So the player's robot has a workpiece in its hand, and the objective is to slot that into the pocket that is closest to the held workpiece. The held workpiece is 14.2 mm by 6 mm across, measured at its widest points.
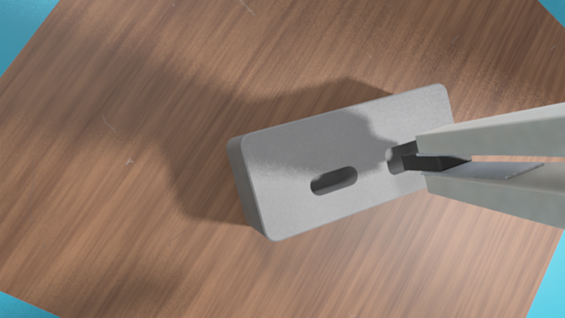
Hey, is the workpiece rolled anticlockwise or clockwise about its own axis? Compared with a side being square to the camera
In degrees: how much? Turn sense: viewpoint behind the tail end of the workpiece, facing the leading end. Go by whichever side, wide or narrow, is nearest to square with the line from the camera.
16° anticlockwise

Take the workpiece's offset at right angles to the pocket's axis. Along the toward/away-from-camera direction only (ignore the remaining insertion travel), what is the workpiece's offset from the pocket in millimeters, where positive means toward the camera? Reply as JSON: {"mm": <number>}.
{"mm": 2.0}

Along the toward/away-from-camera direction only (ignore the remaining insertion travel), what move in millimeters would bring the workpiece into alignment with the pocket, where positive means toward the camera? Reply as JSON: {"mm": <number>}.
{"mm": -2.0}

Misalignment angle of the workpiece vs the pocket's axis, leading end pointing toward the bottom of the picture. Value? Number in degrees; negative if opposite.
0
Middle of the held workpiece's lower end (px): x=416, y=158
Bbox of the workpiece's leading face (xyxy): [400, 147, 431, 169]
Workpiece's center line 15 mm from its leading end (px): x=444, y=158
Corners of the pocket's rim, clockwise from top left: x=383, y=149, x=422, y=137, x=428, y=163, x=390, y=176
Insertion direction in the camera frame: [-0.31, 0.00, 0.95]
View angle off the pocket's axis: 36°
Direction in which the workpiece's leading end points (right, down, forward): [-0.31, 0.00, 0.95]
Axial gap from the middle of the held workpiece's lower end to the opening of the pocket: 8.8 mm
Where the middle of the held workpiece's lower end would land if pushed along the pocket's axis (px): x=402, y=158
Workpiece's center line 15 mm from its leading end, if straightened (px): x=444, y=158
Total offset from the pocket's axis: 2.1 mm
